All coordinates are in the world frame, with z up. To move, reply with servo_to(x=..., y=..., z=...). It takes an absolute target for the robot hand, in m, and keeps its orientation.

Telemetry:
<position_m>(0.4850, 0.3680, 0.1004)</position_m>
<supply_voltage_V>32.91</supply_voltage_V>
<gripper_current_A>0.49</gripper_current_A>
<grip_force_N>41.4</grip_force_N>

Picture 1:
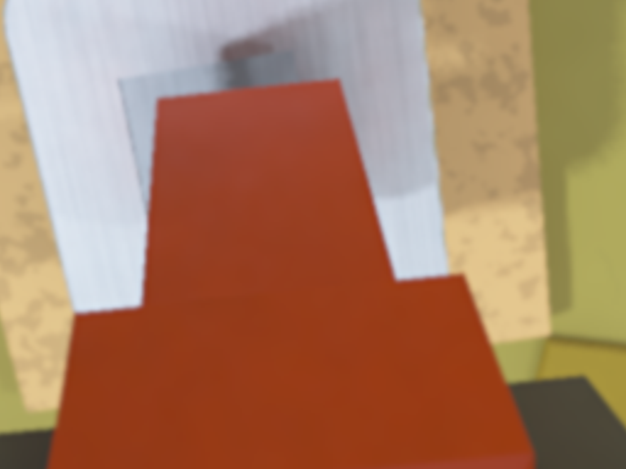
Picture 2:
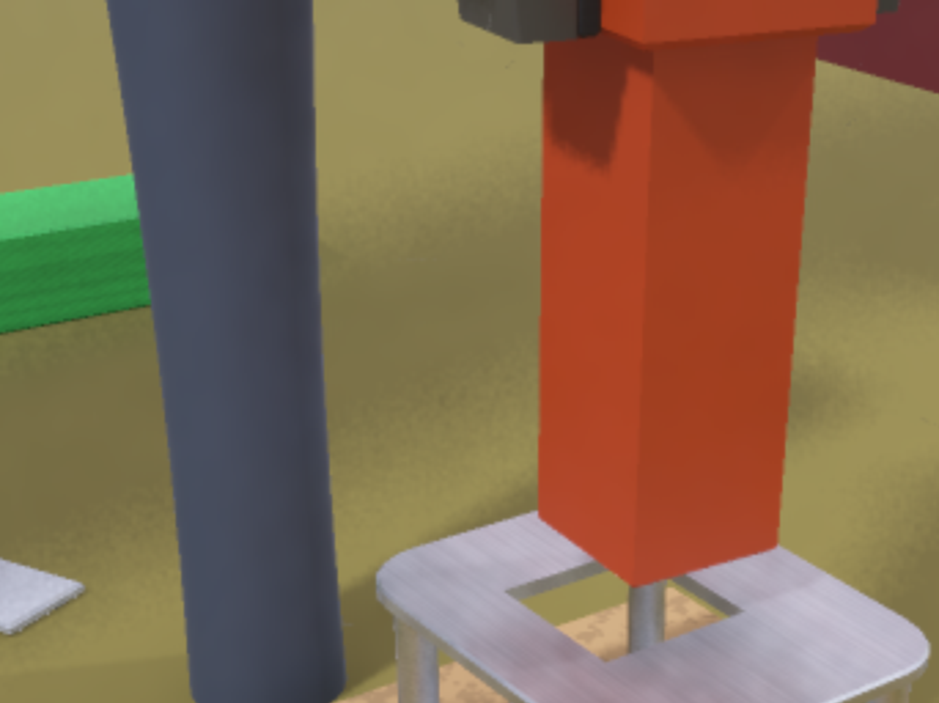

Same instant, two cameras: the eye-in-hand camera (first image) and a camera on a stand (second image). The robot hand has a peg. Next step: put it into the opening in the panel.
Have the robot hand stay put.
servo_to(x=0.4850, y=0.3680, z=0.1004)

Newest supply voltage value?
32.91 V
